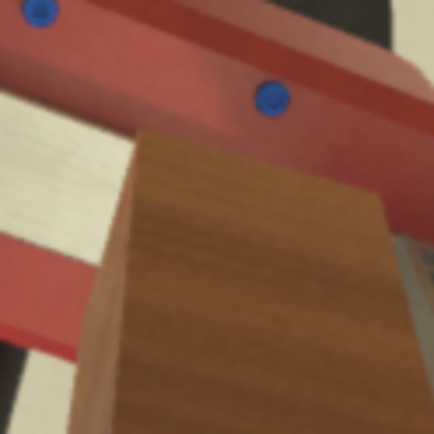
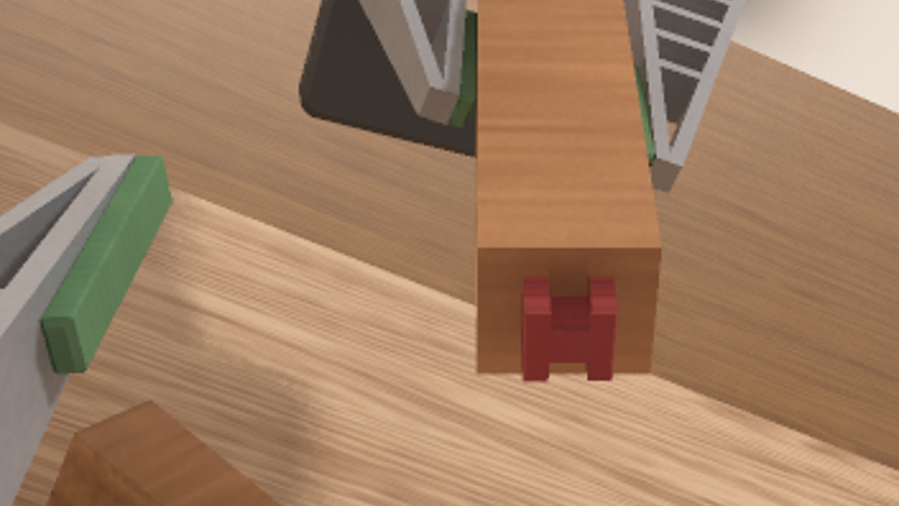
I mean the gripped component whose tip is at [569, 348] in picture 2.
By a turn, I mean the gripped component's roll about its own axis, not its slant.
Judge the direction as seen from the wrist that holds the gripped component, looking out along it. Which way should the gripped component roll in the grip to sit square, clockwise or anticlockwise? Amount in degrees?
anticlockwise, 19.5°
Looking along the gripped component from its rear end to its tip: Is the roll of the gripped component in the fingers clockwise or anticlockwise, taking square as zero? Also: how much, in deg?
clockwise, 19.5°
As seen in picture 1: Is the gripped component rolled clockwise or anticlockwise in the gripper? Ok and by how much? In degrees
clockwise, 19.5°
